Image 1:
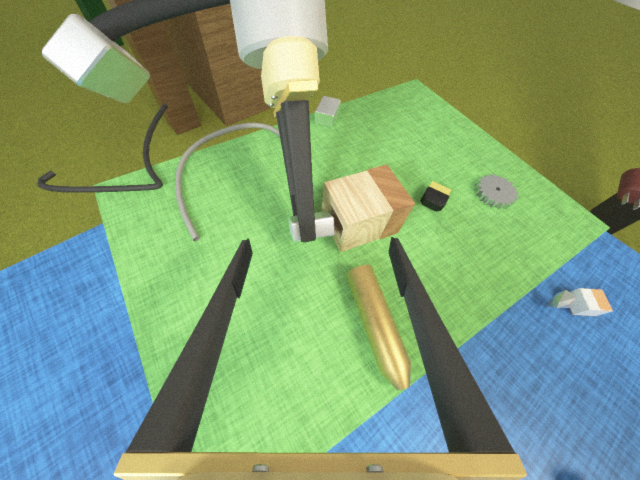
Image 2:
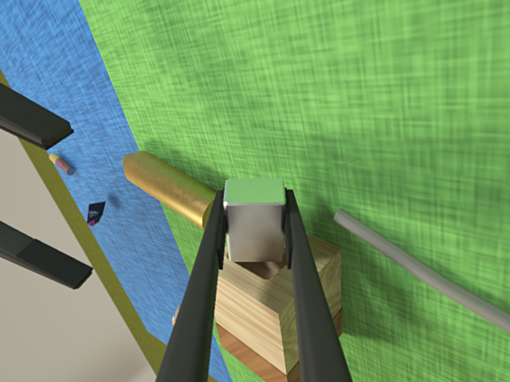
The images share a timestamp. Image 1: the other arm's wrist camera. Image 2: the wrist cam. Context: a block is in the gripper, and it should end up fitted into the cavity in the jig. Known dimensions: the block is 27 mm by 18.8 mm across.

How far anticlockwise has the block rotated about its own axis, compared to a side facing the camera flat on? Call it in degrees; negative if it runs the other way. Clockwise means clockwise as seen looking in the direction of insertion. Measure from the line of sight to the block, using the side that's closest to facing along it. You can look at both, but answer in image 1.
-16
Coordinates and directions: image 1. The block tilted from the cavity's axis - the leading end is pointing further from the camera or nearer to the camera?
Nearer
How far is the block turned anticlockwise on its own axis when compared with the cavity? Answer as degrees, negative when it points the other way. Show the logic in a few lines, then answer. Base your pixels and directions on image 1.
Across its leading end, its midline runs from (330, 214) to (331, 231)
Matched to the cavity, that would run from (331, 217) to (329, 227)
So it's rolled about 41° anticlockwise
=> 41
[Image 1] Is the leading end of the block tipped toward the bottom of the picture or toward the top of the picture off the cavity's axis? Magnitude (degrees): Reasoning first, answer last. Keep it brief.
Leading end at (330, 222)
30 mm back along its center line: (300, 227)
If it were straight, that would be at (301, 232)
The difference has a component of 4.7 px toward the top of the picture
At about 1.06 px/mm, that's 4.7 / 1.06 = 4.4 mm
Its back end leans asin(4.4 / 30) = 8° that way, so its leading end points toward the bottom of the picture
=> Down, 8°
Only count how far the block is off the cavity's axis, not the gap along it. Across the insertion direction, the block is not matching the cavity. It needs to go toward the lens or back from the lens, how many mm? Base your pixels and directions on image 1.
Back from the lens, 1.4 mm.
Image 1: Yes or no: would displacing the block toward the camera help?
No
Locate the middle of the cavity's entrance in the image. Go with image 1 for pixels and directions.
(335, 221)
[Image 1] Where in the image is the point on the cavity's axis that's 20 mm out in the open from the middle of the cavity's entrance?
(316, 227)
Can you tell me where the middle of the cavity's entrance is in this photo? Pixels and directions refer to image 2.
(259, 255)
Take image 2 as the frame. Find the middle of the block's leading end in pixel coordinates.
(256, 248)
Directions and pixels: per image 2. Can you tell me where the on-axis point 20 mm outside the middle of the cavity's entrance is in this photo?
(255, 225)
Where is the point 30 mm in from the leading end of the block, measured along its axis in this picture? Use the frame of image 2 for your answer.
(254, 204)
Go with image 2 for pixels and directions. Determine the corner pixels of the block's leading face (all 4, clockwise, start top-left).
(232, 236), (279, 236), (281, 261), (230, 261)
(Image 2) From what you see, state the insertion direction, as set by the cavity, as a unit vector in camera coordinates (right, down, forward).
[0.12, 0.83, 0.54]
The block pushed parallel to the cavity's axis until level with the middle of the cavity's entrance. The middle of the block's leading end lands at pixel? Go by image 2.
(257, 255)
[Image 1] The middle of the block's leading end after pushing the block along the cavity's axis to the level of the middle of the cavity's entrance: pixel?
(335, 221)
